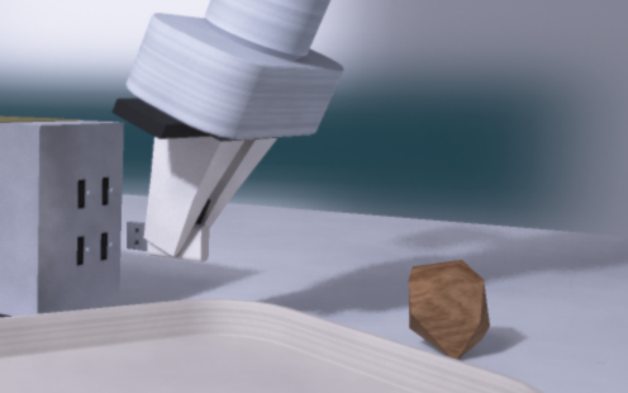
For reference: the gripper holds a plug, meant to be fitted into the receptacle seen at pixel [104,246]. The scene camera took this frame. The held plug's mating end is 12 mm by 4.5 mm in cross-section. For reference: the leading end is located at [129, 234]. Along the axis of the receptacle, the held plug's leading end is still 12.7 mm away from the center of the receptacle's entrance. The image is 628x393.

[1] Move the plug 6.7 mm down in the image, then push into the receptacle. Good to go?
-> Yes. It's already straight, so go ahead.
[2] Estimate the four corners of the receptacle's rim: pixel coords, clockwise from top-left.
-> [101, 233], [107, 232], [107, 259], [100, 260]
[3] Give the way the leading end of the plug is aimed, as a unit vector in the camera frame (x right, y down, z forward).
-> [-0.78, -0.09, 0.62]
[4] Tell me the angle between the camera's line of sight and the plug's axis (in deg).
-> 56.0 degrees
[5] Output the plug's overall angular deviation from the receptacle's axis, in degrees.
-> 0.5 degrees
